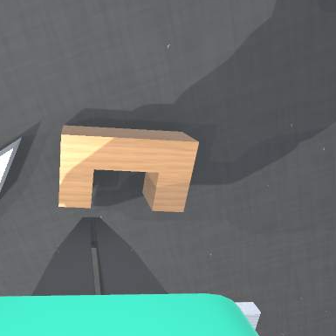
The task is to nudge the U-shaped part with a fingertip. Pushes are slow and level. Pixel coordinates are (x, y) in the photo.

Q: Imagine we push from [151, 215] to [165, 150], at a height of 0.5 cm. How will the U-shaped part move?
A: It slides, and turns counterclockwise by about 35° (seen from above).
